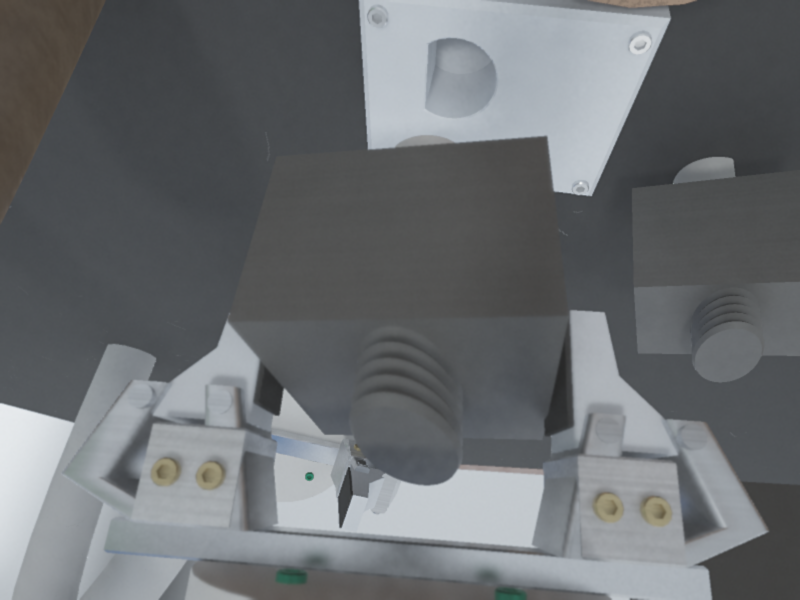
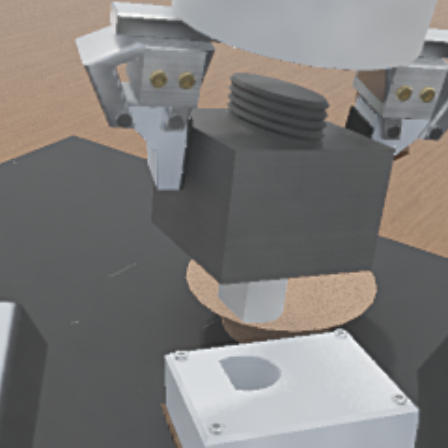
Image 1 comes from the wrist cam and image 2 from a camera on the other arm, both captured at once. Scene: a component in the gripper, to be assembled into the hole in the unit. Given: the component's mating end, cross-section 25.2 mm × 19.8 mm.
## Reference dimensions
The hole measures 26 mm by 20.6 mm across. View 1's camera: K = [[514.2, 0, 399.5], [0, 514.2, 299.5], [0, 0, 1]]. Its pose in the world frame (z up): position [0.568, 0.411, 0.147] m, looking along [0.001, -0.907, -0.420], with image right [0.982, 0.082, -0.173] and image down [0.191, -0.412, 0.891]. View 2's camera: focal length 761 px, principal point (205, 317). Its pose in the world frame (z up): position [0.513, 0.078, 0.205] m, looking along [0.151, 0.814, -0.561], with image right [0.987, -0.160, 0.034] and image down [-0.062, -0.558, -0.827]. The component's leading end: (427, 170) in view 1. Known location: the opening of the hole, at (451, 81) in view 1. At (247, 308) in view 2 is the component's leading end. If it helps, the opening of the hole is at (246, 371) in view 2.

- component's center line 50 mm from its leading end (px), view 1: (417, 330)
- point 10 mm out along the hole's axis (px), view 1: (447, 103)
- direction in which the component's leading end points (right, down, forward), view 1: [0.08, -0.84, 0.54]
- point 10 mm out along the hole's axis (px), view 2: (246, 349)
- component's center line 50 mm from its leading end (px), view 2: (265, 171)
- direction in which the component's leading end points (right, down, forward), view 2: [-0.10, 0.90, 0.43]
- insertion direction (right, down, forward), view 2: [0.00, 0.89, 0.45]
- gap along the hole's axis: 31 mm
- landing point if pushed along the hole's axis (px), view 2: (245, 381)
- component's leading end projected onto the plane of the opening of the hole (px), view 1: (442, 100)
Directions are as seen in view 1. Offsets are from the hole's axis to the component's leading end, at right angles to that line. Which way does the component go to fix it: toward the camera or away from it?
Toward the camera, 7 mm.
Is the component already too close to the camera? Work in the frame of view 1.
No
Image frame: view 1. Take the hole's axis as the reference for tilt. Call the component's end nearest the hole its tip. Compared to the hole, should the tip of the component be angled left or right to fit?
Right.
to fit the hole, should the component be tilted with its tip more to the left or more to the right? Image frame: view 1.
right
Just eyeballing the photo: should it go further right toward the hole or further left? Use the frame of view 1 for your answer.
It should go further right.
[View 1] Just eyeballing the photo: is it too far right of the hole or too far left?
It's too far left.
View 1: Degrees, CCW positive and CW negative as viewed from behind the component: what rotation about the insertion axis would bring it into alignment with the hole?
-9.5°
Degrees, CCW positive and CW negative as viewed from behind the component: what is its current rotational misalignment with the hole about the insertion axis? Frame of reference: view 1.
9.5°
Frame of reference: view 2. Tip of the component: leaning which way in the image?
Left
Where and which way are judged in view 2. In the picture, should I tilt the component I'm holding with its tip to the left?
No
